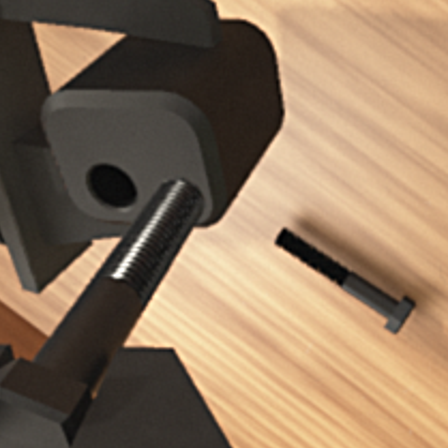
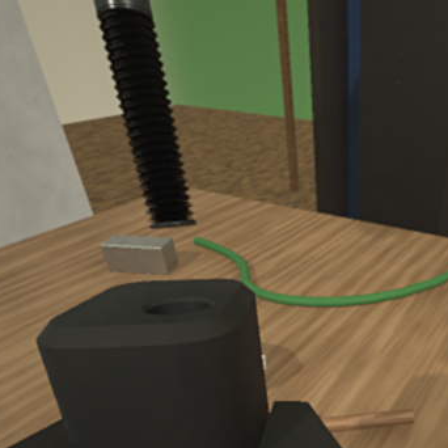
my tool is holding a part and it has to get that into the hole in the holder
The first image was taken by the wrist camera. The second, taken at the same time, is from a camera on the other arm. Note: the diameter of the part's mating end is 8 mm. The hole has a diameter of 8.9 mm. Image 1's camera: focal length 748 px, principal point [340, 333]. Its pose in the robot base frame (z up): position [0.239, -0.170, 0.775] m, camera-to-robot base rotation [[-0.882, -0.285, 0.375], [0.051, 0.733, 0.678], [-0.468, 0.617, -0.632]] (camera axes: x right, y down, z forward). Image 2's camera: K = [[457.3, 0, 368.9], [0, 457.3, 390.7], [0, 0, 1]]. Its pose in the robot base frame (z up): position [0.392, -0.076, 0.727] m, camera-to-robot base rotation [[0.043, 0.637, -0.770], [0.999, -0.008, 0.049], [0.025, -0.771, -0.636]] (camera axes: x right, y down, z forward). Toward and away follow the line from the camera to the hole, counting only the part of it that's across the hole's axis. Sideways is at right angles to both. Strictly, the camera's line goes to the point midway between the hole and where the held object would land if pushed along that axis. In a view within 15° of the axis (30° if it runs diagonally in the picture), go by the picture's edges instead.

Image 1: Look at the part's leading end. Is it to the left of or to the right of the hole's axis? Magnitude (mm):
9.7 mm right
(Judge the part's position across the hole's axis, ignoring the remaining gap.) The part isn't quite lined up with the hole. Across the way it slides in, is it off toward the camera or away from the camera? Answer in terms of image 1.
toward
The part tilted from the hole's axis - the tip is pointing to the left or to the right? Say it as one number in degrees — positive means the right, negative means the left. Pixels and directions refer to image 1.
-1
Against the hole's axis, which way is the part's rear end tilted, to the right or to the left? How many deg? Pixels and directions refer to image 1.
1° right
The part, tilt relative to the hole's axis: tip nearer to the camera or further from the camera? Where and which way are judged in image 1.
further
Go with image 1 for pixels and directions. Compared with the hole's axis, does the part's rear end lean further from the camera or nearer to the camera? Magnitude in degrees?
8° nearer
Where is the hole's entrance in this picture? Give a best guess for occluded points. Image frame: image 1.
[111, 188]
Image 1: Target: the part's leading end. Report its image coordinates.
[181, 199]
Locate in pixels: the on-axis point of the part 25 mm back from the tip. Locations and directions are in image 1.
[125, 283]
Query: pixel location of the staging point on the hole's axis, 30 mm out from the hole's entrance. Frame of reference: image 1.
[19, 290]
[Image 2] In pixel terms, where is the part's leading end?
[173, 226]
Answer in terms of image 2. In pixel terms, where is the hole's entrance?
[178, 305]
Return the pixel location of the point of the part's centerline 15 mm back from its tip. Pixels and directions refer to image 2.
[151, 128]
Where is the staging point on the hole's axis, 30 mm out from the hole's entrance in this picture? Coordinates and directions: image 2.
[128, 50]
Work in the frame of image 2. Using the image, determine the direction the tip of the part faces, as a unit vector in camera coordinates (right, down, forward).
[0.10, 0.94, 0.32]
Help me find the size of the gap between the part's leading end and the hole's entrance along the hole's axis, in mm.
9.0
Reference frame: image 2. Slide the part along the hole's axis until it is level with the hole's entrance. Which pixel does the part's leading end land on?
[183, 280]
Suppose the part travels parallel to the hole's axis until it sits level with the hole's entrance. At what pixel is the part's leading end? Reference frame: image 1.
[202, 171]
